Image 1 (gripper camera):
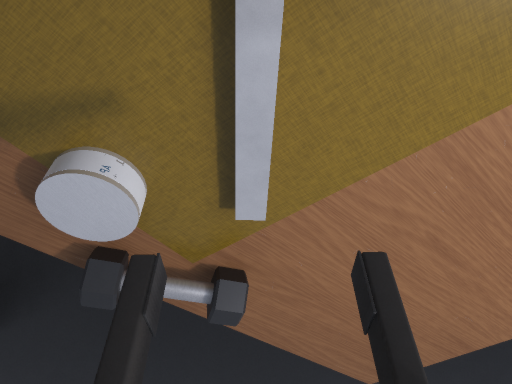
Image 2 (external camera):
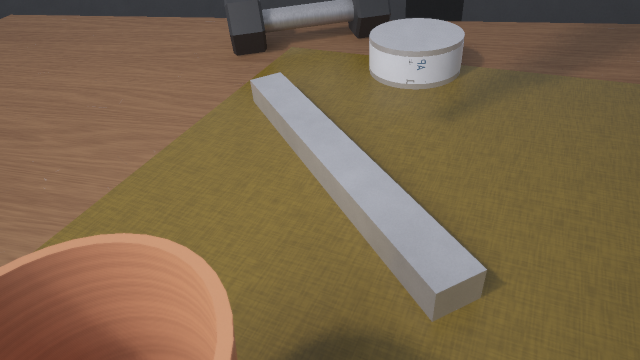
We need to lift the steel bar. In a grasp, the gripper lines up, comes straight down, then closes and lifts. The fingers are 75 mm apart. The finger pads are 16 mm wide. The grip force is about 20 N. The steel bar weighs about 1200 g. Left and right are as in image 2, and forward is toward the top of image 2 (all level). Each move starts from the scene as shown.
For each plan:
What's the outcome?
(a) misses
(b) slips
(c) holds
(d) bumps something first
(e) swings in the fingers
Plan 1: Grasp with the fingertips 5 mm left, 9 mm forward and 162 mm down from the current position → c
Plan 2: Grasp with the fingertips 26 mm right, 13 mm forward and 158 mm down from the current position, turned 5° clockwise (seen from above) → d
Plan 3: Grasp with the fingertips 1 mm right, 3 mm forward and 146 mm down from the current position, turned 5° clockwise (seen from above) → a
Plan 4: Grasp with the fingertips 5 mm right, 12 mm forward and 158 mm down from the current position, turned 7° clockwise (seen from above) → c
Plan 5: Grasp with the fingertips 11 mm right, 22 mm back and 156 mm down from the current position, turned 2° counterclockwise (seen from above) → e
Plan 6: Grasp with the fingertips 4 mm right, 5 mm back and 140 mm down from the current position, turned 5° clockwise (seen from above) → a
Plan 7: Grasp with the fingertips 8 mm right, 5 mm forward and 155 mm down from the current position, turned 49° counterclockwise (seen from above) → d
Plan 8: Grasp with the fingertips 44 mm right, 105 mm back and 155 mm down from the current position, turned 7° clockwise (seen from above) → e
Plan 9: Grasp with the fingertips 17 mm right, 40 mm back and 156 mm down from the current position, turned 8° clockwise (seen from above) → e
